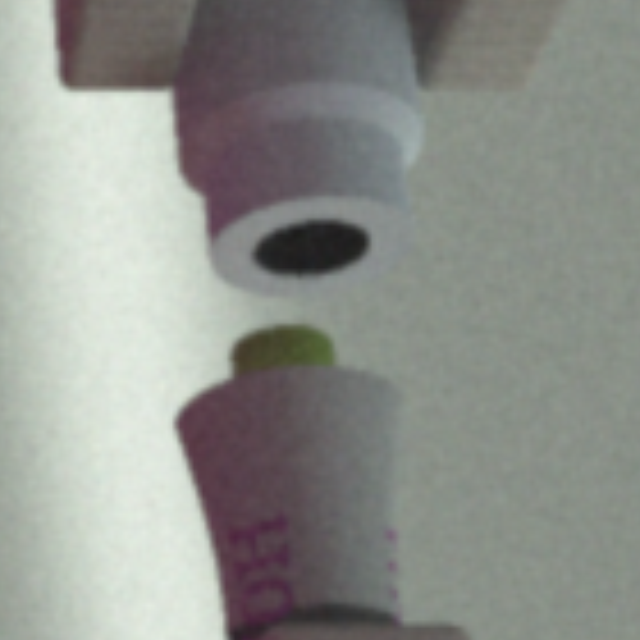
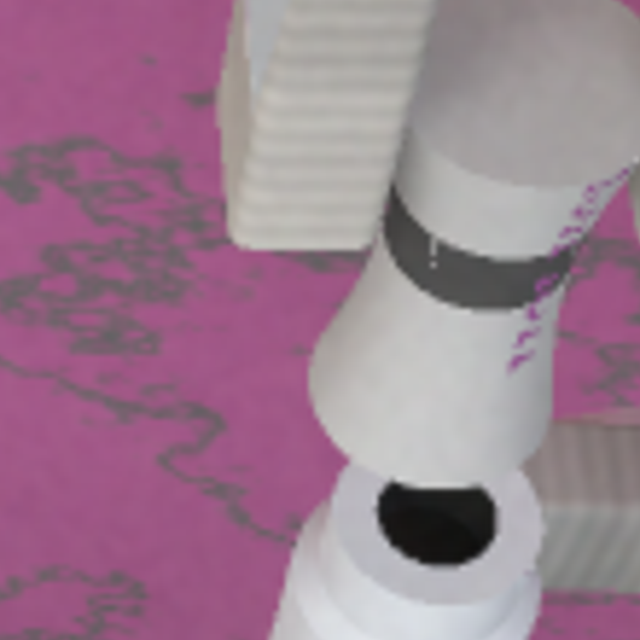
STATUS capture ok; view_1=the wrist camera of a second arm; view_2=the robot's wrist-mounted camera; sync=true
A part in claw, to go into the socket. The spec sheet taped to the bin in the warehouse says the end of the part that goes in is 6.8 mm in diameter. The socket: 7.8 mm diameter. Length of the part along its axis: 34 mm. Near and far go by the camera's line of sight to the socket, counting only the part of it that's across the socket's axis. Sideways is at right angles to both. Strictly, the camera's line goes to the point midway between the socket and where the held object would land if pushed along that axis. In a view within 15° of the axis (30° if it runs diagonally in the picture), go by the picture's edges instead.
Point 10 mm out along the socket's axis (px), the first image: (327, 383)
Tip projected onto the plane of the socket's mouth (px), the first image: (271, 266)
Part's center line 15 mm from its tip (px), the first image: (304, 557)
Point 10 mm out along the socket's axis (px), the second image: (467, 428)
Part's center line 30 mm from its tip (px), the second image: (515, 120)
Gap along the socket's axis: 6.2 mm
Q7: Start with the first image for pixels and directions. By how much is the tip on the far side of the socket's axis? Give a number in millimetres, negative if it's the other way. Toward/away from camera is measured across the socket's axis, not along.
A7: 1.6
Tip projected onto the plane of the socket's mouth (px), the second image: (398, 487)
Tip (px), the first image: (281, 347)
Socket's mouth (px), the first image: (311, 249)
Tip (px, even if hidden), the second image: (415, 433)
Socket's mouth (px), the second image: (437, 515)
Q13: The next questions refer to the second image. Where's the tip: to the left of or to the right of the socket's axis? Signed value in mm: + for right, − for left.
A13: -2.9
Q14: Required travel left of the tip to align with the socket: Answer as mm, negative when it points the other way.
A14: -2.9
